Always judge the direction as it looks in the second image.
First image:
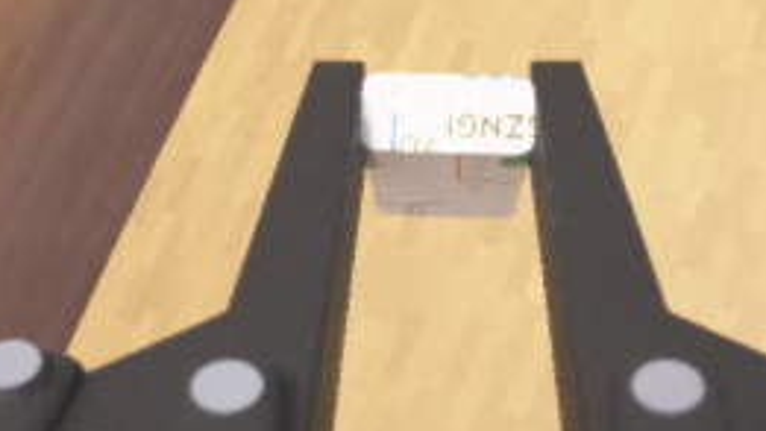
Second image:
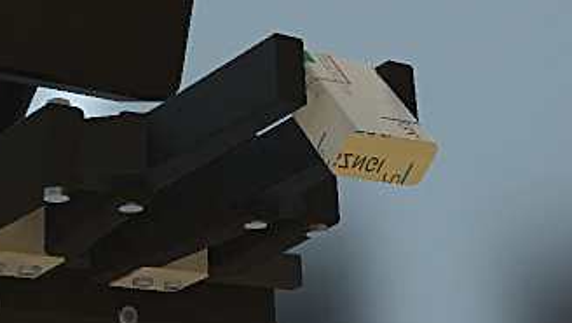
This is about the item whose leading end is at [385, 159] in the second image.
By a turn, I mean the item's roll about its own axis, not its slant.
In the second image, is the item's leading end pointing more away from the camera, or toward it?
Toward
